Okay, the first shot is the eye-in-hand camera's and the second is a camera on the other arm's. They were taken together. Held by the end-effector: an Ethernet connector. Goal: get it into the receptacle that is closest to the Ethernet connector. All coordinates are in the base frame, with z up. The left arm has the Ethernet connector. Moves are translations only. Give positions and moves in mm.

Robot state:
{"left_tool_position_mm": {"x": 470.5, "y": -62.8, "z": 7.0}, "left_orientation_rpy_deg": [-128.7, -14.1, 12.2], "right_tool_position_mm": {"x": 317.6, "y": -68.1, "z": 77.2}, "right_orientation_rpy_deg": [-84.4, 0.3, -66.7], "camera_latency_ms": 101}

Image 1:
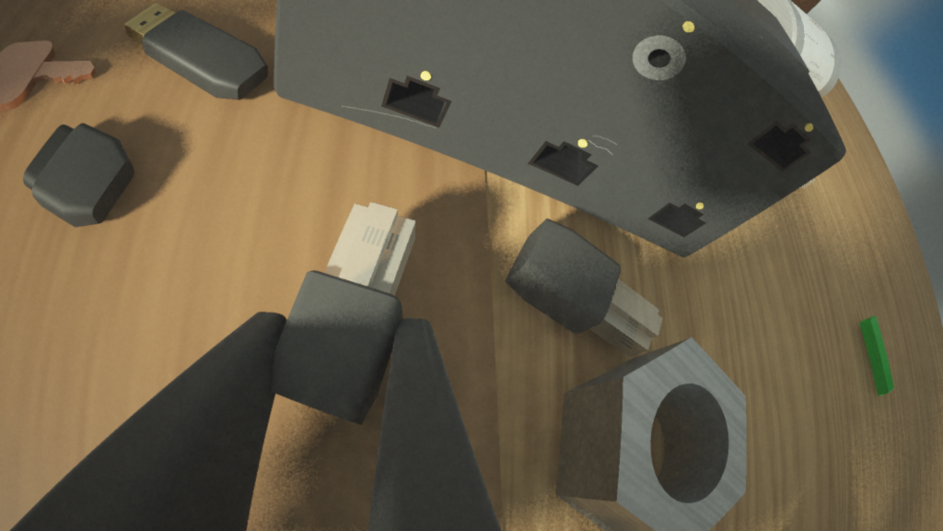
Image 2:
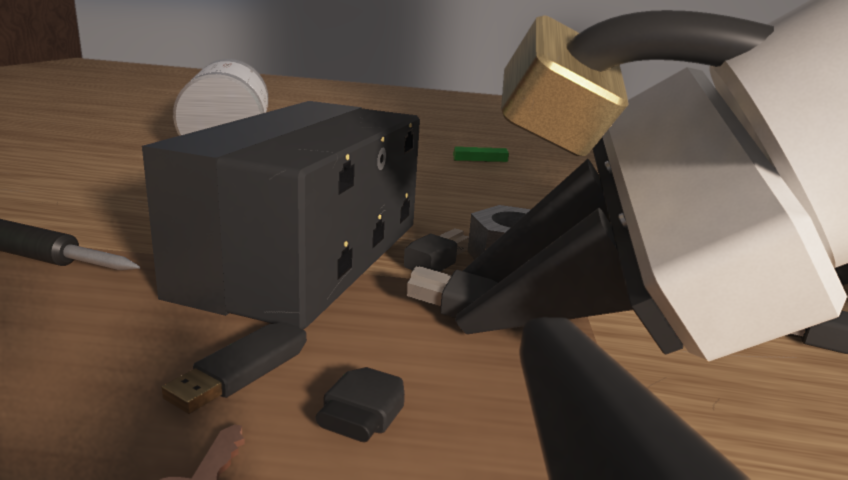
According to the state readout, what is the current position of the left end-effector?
{"x": 470.5, "y": -62.8, "z": 7.0}
